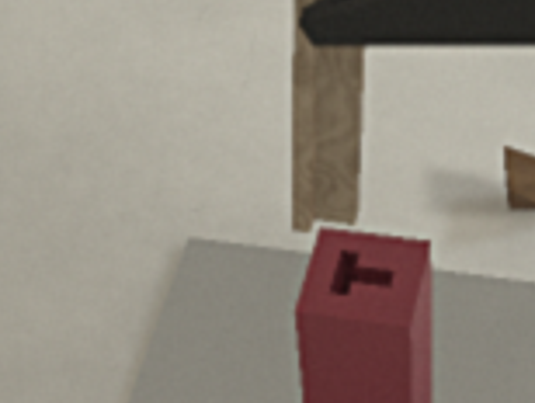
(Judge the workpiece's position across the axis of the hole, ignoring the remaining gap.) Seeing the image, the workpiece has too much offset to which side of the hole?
The left
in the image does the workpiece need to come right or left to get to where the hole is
right
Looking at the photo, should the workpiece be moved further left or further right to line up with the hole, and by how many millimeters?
Further right, 6.1 mm
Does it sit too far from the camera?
No.
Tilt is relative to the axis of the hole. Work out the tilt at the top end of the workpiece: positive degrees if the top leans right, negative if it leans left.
+4°
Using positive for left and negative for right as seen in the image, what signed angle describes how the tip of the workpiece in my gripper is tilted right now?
4°
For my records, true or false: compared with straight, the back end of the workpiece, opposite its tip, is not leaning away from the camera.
False
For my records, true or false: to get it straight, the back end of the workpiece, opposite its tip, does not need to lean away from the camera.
True
